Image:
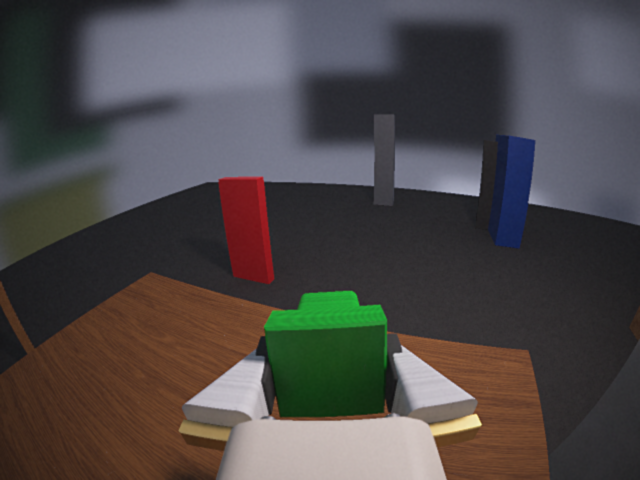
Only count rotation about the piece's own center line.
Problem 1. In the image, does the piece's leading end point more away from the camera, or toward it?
away

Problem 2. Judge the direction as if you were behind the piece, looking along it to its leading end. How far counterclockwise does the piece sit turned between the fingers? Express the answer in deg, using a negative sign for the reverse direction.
3

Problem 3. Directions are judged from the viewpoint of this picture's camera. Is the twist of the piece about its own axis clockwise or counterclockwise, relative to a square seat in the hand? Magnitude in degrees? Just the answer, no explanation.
3° counterclockwise

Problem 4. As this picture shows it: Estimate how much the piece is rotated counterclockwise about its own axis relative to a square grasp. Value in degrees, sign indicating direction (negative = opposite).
3

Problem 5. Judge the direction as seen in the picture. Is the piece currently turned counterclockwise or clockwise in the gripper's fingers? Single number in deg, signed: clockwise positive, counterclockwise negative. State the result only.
-3
